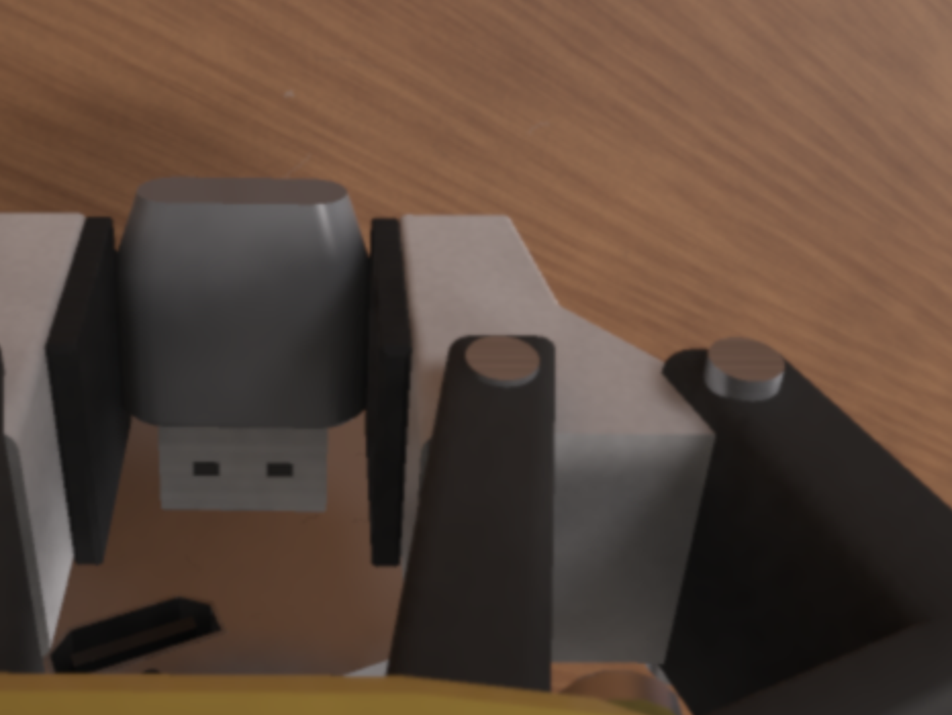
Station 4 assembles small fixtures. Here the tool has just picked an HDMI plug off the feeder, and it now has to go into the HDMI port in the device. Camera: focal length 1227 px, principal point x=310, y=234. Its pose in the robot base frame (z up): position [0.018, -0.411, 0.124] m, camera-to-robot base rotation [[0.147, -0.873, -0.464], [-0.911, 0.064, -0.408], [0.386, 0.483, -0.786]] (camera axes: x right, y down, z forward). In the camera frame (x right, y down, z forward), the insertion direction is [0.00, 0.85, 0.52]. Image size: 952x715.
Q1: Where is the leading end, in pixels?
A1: x=245, y=496

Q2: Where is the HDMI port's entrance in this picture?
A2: x=133, y=634

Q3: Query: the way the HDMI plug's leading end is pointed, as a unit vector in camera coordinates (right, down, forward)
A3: [-0.01, 0.92, 0.38]

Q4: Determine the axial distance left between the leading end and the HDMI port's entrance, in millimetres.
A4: 12.1 mm

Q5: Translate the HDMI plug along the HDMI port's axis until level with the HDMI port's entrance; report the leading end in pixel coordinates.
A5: x=248, y=594

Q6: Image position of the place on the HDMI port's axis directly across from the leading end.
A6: x=122, y=535

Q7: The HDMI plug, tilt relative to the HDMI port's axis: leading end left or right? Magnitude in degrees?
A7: Left, 2°

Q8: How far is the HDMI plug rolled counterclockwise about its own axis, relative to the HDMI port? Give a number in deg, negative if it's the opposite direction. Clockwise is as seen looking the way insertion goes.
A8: -23

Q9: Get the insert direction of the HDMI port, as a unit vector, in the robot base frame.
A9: [-0.99, -0.16, 0.00]

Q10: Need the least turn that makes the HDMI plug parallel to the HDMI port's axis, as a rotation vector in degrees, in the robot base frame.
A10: [1, -8, 4]

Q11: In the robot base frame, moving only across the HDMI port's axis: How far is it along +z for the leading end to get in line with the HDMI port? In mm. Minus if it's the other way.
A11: 0.4

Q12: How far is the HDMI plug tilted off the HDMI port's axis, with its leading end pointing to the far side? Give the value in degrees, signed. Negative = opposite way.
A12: -9

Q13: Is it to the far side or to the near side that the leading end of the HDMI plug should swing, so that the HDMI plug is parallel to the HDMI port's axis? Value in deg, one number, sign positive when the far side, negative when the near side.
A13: 9

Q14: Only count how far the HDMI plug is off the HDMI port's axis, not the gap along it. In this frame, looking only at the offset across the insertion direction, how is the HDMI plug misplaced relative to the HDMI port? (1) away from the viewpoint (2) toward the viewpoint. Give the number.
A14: 1

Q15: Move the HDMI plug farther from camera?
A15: No

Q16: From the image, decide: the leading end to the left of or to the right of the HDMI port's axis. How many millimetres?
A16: Right, 10.5 mm
